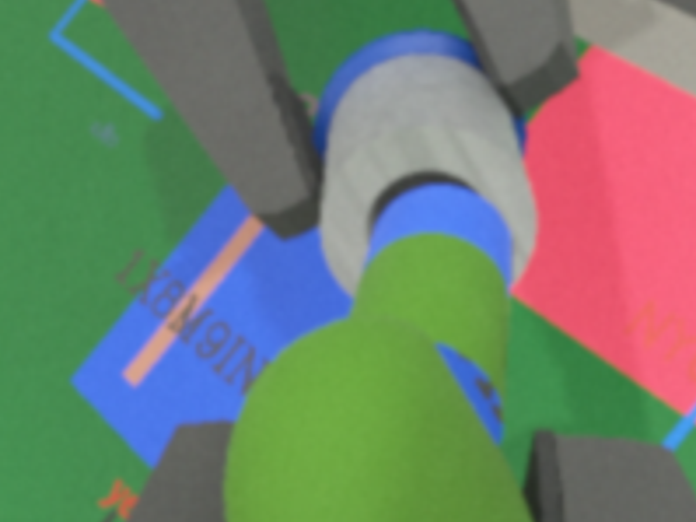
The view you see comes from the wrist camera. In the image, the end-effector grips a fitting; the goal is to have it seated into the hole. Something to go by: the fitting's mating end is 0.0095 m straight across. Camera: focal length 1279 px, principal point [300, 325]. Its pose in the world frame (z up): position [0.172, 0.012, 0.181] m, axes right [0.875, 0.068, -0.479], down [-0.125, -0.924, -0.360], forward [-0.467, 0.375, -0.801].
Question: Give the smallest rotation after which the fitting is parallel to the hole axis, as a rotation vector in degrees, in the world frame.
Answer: [2, 4, 5]
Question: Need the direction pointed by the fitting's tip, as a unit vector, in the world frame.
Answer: [-0.20, 0.76, -0.62]
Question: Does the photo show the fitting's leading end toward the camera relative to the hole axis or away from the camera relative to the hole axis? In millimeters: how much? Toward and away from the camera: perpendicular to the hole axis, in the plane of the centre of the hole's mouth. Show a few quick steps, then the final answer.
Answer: Tip at [442, 249], hole at [428, 229]
Gap along the axis ≈ 13.6 mm
Pushed straight in, it lands at [434, 177]
Its miss has a component of 50.6 px toward the camera
Scale that way ≈ 11.94 px/mm
Offset = 50.6 / 11.94 = 4.2 mm
Final answer: toward, 4.2 mm
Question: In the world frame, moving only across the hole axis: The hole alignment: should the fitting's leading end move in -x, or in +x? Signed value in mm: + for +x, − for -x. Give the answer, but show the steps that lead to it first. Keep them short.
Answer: Move right ≈ -0.9 mm, along [0.93, 0.12, -0.35]
Move away from the camera ≈ 4.2 mm, along [-0.20, -0.64, -0.74]
x: -0.9 × 0.93 + 4.2 × -0.2 = -1.7 mm
Final answer: -1.7
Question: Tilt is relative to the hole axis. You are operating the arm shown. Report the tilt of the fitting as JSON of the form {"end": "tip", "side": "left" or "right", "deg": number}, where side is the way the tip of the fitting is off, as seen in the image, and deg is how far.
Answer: {"end": "tip", "side": "right", "deg": 7}
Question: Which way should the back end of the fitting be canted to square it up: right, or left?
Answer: It should be canted right.
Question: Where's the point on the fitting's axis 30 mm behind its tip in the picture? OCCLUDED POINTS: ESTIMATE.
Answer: [395, 503]
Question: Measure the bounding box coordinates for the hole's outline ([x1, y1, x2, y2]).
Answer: [365, 170, 490, 285]
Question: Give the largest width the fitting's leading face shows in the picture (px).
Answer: 134 px
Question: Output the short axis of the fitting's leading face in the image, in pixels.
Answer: 122 px
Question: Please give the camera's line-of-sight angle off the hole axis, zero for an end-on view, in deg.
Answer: 23 degrees
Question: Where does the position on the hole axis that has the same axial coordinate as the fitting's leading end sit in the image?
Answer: [435, 306]
